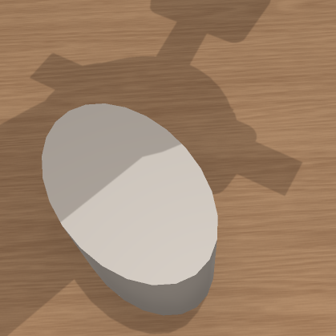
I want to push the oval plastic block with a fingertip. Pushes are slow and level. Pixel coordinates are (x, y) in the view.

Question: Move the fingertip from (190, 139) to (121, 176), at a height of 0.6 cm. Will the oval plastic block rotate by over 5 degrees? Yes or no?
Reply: Yes
